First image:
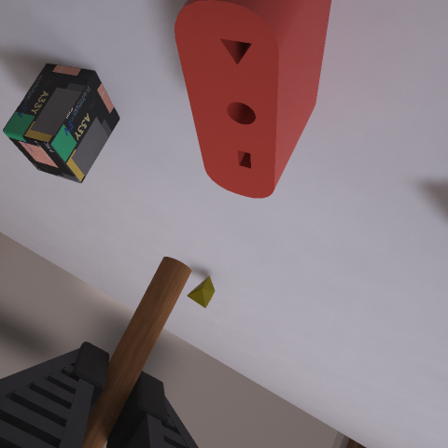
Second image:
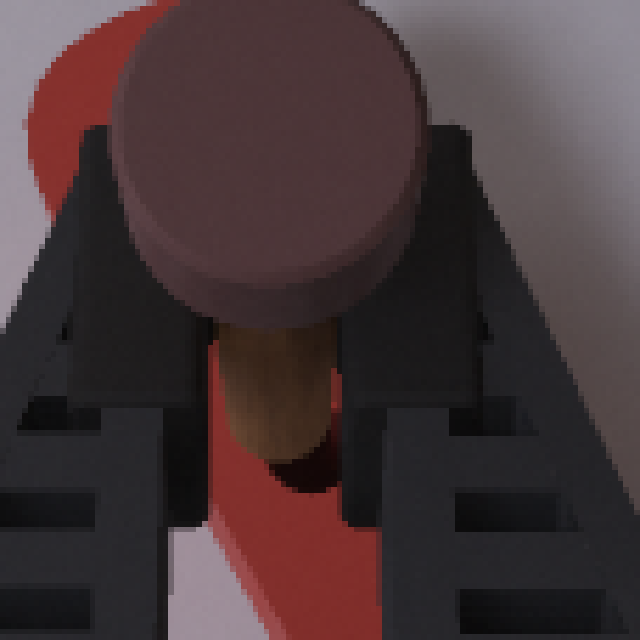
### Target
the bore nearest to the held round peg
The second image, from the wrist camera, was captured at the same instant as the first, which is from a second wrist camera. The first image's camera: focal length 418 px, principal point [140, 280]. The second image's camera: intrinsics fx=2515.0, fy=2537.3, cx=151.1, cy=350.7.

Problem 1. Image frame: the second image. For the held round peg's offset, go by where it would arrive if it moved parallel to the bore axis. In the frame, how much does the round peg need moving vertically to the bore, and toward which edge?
4.4 mm, toward the top edge
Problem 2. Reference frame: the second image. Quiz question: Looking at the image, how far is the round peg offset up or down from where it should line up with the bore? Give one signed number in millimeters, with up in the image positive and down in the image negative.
-4.4 mm
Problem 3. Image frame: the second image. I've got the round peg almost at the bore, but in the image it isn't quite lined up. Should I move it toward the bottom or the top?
top
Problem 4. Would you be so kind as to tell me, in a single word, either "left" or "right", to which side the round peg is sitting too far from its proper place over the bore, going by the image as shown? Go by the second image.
left
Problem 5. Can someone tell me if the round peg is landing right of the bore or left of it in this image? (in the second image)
It's landing left of it.
